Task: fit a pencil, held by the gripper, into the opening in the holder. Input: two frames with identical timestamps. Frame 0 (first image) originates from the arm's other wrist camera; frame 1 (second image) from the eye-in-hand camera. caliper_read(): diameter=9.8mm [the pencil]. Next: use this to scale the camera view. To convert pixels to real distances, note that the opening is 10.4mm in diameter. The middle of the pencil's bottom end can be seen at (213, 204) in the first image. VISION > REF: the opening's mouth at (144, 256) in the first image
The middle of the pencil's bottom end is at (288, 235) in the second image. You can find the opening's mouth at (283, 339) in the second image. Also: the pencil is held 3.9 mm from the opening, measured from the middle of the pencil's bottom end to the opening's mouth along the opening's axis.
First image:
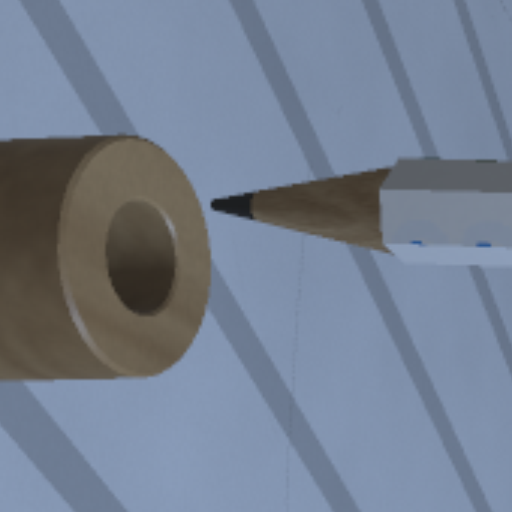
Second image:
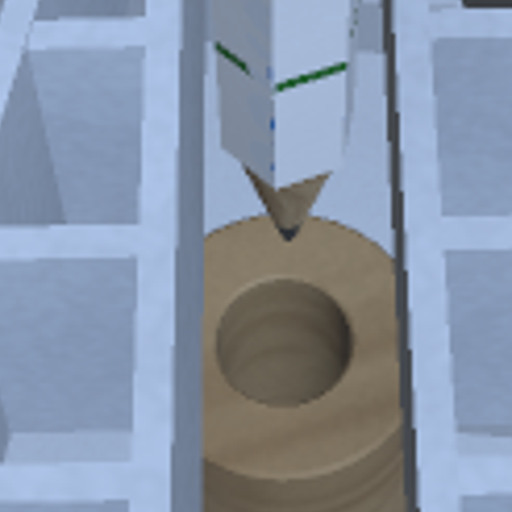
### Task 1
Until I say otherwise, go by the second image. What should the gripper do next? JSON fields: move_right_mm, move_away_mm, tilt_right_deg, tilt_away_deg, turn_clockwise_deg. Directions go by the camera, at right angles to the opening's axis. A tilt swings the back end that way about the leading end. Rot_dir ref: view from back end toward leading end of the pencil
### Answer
{"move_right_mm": -1.0, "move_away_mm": -6.7, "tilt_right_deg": -1, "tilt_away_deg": 4, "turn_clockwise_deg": 0}
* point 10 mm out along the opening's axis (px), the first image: (249, 253)
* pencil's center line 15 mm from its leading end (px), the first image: (364, 209)
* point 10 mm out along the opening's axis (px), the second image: (278, 280)
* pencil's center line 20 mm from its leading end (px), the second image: (287, 116)
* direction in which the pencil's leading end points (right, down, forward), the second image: [0.03, 0.53, 0.84]
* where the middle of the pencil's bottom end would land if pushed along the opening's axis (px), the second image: (290, 258)
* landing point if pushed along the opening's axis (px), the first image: (173, 206)
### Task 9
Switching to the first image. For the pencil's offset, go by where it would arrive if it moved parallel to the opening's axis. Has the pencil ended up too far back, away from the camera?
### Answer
Yes
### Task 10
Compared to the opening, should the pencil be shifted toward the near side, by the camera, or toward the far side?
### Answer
Toward the near side, 5.1 mm.
